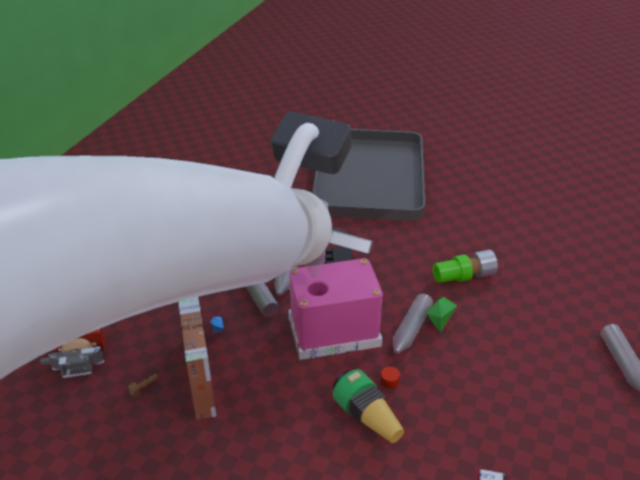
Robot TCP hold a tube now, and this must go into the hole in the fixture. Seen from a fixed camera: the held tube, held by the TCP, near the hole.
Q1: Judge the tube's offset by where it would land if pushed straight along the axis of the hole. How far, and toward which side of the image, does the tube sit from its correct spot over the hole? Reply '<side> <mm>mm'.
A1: left 3.9mm

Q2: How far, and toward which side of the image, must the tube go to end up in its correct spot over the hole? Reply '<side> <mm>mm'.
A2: right 3.9mm

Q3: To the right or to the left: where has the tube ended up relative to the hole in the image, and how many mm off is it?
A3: To the left, 3.9 mm

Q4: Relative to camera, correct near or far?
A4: Near

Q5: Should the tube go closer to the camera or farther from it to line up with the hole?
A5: Closer

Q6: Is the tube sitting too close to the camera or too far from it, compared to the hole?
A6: Too far
